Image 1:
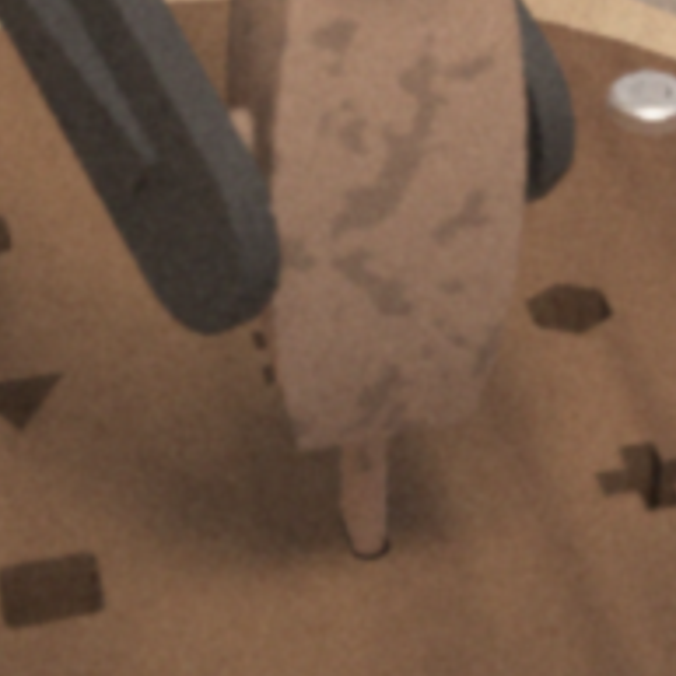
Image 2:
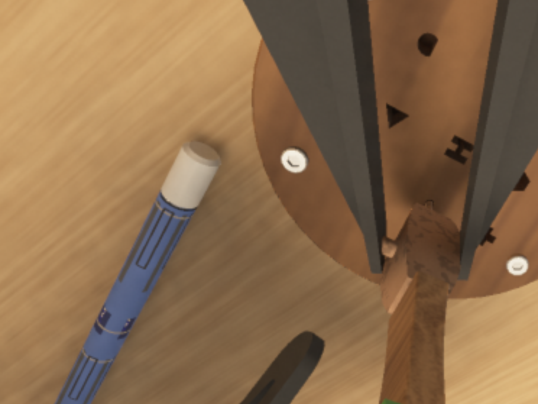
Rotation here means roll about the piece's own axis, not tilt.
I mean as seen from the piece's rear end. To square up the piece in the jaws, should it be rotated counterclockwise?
Yes

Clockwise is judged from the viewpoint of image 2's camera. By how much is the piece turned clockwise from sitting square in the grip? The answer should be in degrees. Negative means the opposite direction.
+23
